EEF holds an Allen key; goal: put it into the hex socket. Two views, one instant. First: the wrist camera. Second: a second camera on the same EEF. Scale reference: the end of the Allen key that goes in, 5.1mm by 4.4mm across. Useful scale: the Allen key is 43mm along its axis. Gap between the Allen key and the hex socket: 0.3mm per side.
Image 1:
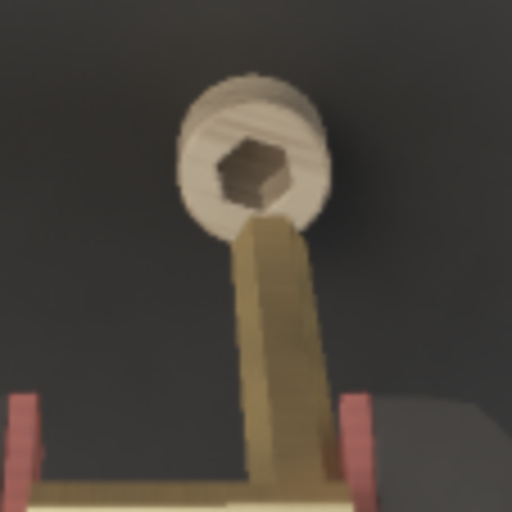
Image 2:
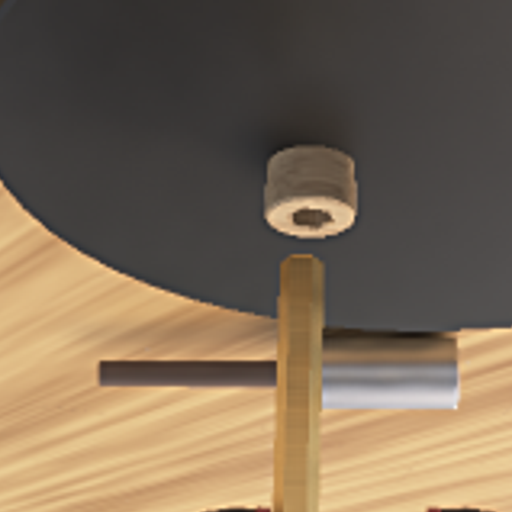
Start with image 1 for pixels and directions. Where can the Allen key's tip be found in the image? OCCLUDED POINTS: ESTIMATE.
[268, 242]
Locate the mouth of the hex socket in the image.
[255, 176]
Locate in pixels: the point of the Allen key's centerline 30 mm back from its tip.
[290, 439]
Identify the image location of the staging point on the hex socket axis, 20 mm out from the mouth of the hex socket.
[264, 279]
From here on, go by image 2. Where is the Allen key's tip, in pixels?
[302, 261]
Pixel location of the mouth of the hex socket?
[310, 219]
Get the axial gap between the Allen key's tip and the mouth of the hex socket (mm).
6.8 mm
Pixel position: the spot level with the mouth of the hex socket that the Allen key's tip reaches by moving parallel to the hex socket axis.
[303, 210]
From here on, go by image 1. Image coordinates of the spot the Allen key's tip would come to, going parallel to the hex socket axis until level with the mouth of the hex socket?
[265, 209]
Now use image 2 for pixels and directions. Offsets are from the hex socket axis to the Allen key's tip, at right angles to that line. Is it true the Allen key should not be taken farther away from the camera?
No
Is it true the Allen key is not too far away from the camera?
Yes
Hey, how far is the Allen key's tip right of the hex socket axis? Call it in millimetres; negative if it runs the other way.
-0.8
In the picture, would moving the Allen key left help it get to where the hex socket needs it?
No
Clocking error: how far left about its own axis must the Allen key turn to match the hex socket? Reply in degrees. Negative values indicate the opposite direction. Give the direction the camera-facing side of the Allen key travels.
-18
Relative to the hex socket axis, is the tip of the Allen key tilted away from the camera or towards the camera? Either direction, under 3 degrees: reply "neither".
neither
